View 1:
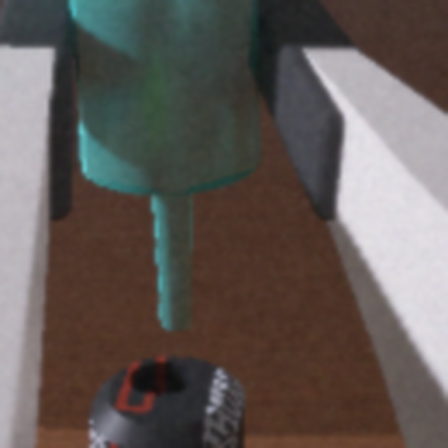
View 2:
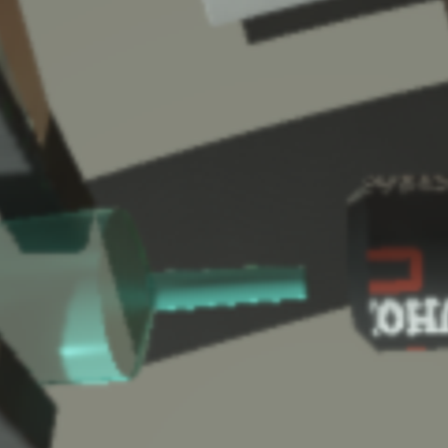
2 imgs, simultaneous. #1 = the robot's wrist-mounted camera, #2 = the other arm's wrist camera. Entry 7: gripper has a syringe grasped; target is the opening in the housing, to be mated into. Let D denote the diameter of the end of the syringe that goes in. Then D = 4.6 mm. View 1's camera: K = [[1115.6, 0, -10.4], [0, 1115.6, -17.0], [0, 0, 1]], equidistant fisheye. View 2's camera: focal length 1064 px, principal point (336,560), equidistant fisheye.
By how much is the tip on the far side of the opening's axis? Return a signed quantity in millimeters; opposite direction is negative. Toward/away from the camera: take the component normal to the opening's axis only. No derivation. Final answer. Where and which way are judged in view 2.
3.8

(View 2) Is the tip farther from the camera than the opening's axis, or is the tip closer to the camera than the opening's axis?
farther

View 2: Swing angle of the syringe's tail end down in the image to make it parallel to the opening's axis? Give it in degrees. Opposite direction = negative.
0
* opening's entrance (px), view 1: (160,378)
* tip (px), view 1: (176,323)
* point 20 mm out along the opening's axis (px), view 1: (155,230)
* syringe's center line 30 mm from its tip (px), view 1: (168,88)
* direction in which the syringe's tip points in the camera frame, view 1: [0.09, 0.98, 0.19]
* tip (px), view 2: (305,281)
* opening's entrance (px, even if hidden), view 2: (354,283)
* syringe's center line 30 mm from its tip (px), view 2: (56,299)
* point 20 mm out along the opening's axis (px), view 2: (177,294)
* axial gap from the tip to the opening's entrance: 5.8 mm
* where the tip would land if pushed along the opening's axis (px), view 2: (356,279)
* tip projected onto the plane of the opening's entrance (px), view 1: (177,363)

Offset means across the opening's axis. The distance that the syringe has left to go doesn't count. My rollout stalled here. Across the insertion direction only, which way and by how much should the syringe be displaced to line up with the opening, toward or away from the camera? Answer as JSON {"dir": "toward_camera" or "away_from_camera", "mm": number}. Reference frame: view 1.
{"dir": "toward_camera", "mm": 3.2}

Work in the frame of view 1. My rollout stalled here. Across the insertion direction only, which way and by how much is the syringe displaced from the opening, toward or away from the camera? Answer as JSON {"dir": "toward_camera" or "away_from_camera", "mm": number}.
{"dir": "away_from_camera", "mm": 3.2}
